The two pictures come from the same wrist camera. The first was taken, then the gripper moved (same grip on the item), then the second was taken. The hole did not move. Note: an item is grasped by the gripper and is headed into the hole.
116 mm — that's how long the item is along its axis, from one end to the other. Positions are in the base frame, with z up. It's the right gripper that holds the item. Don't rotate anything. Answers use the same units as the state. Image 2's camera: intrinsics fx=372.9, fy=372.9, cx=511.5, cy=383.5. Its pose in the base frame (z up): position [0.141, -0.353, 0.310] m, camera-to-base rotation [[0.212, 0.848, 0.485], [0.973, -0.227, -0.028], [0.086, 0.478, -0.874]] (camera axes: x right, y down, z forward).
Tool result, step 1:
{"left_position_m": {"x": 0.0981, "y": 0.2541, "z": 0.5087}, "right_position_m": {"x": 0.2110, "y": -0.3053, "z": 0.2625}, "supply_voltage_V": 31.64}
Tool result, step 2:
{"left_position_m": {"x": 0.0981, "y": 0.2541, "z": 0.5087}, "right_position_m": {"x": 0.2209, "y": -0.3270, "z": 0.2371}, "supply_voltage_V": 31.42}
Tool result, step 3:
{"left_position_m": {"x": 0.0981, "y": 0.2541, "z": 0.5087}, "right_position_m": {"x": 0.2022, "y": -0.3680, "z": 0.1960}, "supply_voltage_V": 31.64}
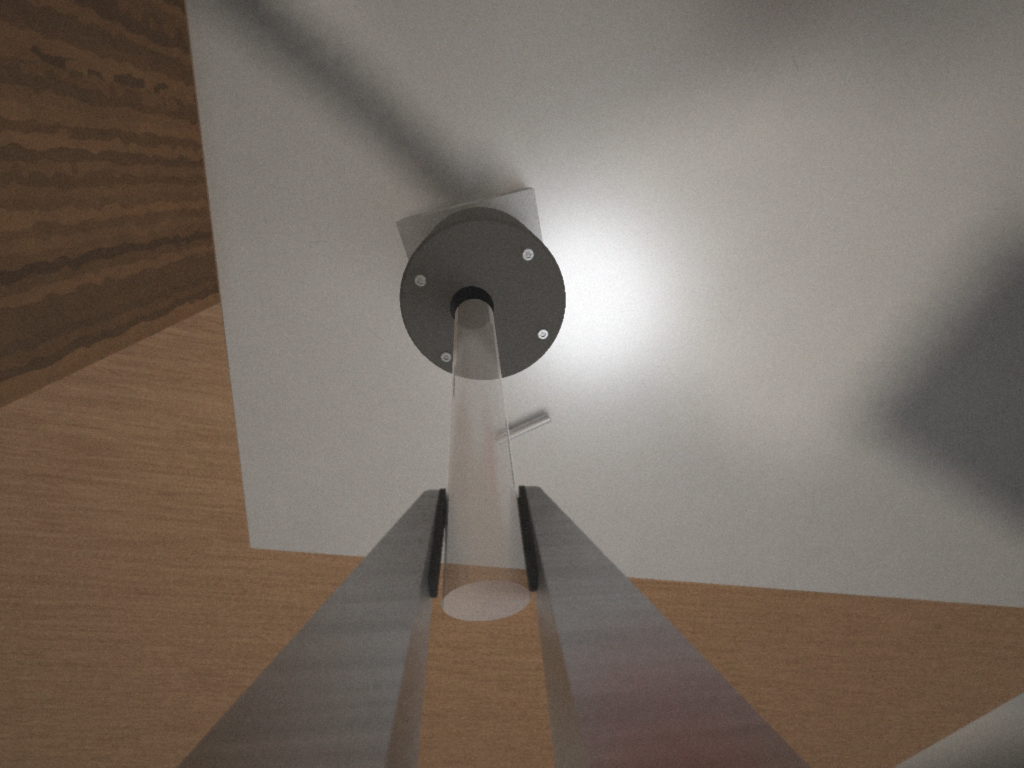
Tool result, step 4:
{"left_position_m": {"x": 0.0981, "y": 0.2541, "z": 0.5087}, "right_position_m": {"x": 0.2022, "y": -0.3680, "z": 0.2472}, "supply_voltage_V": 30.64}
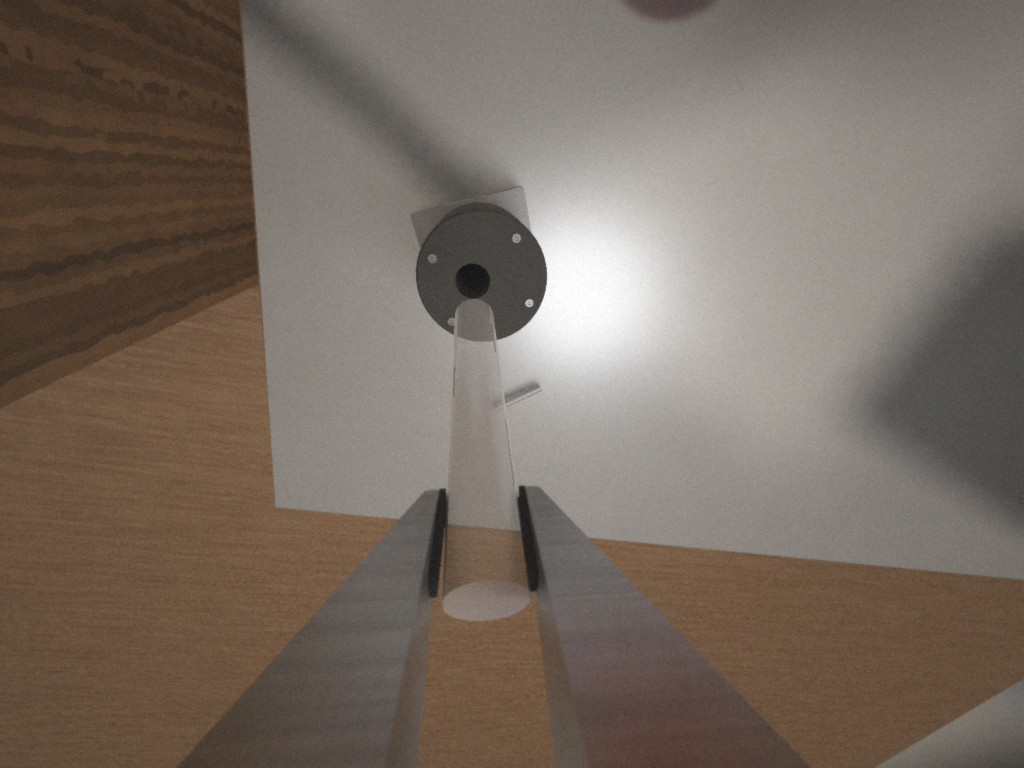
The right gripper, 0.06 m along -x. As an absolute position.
{"x": 0.1422, "y": -0.3680, "z": 0.2472}

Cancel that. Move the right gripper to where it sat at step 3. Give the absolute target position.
{"x": 0.2022, "y": -0.3680, "z": 0.1960}
